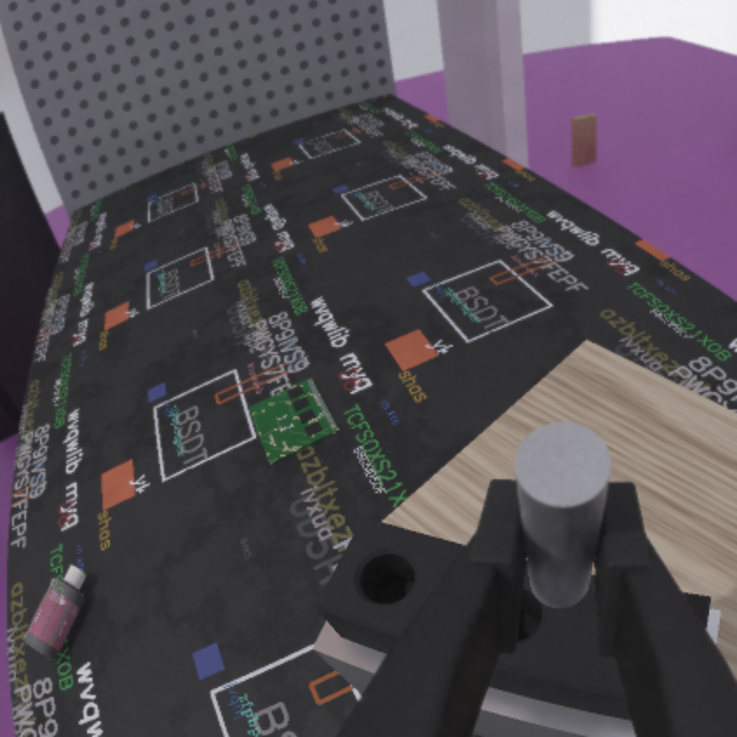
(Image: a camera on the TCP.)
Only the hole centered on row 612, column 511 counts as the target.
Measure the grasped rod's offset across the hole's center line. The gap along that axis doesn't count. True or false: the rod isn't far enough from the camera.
True
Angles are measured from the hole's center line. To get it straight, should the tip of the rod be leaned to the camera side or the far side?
Lean it 9° to the camera side.
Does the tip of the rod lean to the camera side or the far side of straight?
It leans to the far side, by 9°.
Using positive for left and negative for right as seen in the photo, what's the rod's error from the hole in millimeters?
-15.4 mm
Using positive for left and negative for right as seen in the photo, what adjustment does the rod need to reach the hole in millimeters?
+15.4 mm
